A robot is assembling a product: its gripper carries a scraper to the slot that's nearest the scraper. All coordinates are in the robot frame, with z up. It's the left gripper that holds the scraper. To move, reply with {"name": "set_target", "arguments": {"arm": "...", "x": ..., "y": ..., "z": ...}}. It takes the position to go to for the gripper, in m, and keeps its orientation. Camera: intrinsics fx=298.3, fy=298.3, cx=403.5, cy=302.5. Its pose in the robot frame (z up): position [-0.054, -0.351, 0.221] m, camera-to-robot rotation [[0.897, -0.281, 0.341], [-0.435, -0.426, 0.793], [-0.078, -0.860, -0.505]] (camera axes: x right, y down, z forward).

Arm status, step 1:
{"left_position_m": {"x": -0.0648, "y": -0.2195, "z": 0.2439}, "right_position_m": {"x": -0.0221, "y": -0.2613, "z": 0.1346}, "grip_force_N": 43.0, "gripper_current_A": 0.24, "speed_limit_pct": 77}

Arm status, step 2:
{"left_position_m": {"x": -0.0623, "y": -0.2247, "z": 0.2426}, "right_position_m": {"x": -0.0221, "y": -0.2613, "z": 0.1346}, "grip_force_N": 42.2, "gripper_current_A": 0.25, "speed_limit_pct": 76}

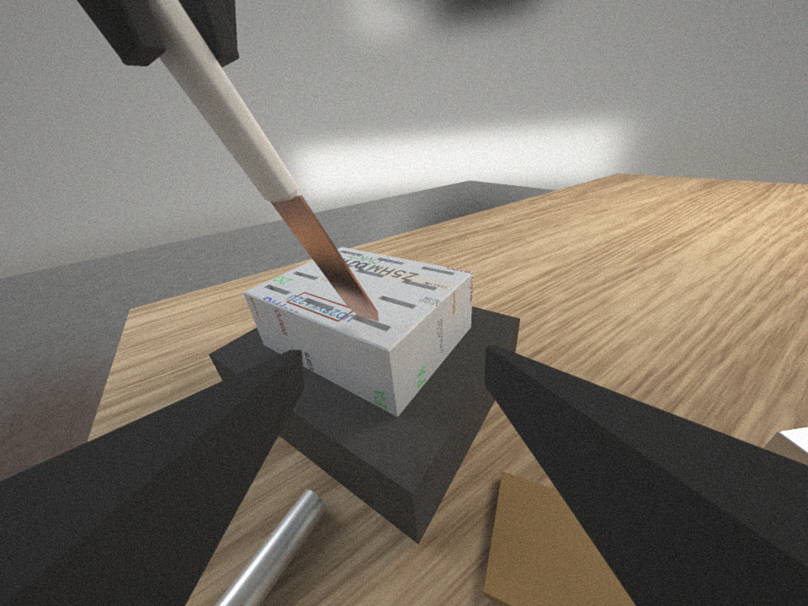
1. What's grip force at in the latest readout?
42.2 N
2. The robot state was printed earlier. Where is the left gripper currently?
{"x": -0.0623, "y": -0.2247, "z": 0.2426}
